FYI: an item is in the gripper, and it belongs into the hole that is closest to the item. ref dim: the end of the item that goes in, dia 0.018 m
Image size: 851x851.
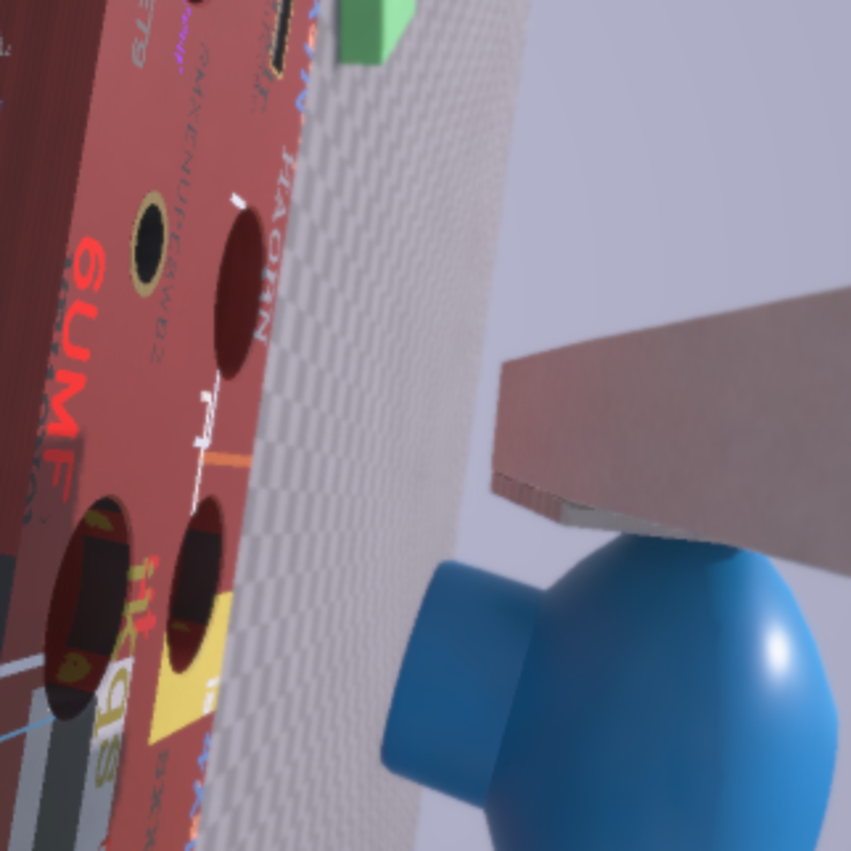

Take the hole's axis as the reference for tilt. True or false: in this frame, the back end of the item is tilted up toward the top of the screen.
False

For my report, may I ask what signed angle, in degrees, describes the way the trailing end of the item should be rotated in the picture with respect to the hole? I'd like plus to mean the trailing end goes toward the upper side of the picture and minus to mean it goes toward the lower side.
+8°

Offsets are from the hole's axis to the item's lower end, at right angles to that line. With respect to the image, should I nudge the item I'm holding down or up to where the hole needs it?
down

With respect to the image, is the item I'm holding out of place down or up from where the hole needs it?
up

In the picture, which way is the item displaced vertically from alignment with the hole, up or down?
Up

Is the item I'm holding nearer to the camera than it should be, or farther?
It's farther than it should be.

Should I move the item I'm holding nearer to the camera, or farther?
I should move it nearer.

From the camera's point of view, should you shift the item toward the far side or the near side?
The near side
